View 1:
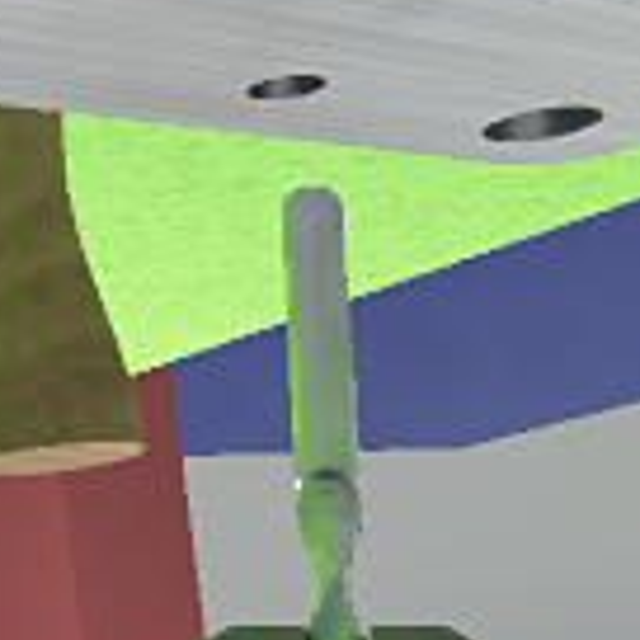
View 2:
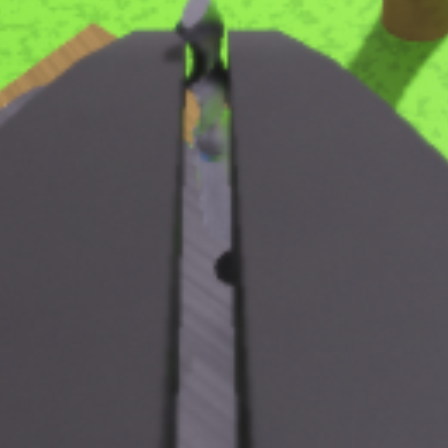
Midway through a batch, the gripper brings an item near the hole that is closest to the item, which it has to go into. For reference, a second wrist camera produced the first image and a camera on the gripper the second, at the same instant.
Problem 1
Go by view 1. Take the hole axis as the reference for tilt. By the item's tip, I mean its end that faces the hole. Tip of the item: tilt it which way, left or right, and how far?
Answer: 4° to the left
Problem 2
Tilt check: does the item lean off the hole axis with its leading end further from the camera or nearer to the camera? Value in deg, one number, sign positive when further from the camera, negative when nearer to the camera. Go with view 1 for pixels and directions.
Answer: 19
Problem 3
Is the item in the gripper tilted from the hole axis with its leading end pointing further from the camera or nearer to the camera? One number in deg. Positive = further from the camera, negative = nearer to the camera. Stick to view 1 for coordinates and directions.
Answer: 19
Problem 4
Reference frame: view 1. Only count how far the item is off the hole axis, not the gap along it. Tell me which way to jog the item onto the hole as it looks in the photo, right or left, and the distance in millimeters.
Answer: Left, 0.7 millimeters
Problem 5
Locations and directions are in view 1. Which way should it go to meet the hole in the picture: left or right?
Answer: Left
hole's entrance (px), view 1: (286, 87)
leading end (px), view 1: (310, 199)
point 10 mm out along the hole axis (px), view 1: (303, 209)
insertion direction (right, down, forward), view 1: [-0.13, -0.99, 0.09]
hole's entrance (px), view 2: (238, 266)
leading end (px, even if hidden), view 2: (224, 224)
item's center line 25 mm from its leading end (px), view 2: (213, 141)
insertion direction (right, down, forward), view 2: [0.13, 0.76, 0.63]
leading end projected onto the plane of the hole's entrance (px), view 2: (233, 271)
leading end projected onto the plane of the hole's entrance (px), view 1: (295, 83)
